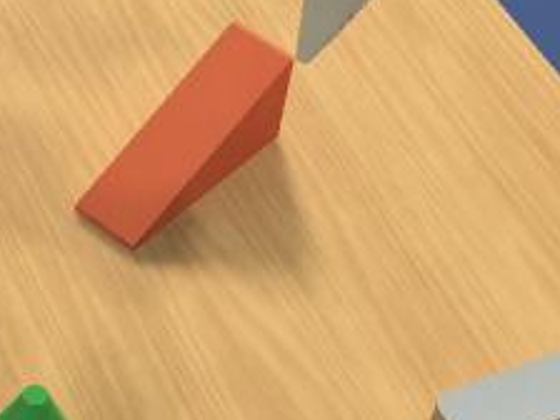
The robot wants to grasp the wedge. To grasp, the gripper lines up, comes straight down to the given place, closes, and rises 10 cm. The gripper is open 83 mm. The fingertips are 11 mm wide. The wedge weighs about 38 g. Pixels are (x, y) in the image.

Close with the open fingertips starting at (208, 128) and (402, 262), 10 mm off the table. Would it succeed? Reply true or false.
false
